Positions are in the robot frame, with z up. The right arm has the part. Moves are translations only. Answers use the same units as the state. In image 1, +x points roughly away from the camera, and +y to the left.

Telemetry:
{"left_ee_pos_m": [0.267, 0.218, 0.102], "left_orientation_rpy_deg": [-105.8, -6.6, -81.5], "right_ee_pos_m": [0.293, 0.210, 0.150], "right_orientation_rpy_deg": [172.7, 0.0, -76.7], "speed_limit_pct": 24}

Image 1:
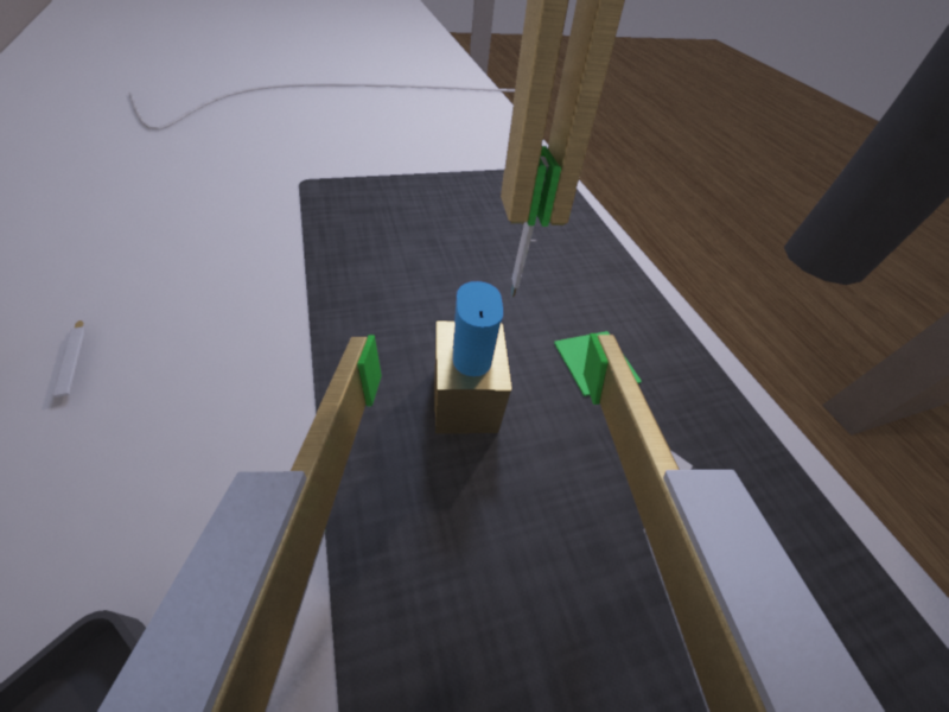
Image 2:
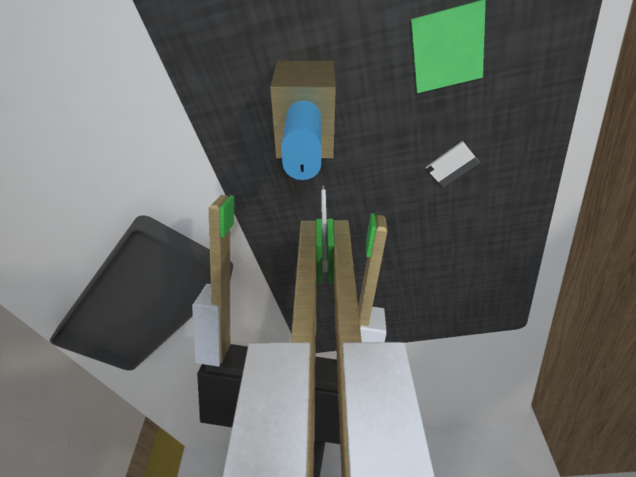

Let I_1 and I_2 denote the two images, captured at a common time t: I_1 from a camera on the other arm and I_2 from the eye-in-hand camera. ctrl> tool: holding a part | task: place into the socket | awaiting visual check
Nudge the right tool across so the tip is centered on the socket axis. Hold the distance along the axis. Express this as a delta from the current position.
[0.000, 0.011, 0.000]
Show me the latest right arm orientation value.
[172.7, 0.0, -76.7]
